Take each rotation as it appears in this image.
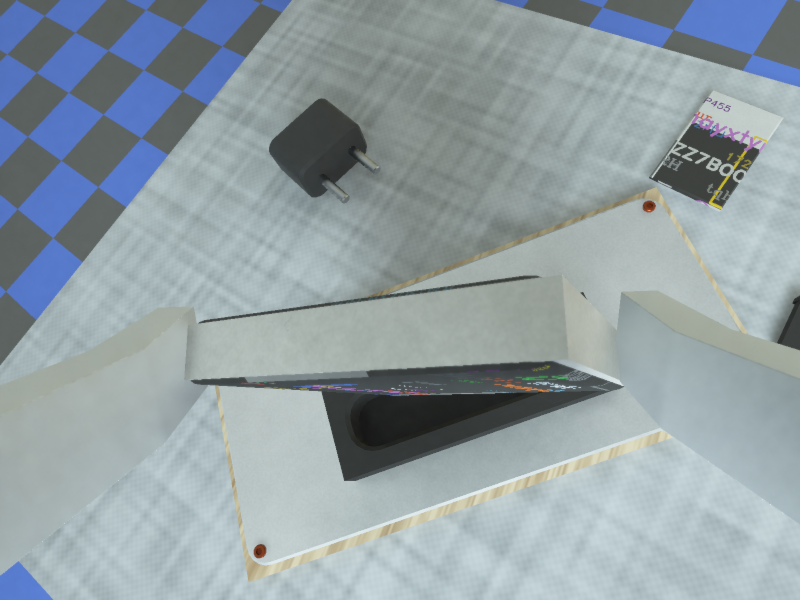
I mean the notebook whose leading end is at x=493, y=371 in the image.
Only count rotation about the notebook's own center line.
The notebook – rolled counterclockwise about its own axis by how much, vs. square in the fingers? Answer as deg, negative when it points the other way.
-2
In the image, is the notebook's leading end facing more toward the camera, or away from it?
Away
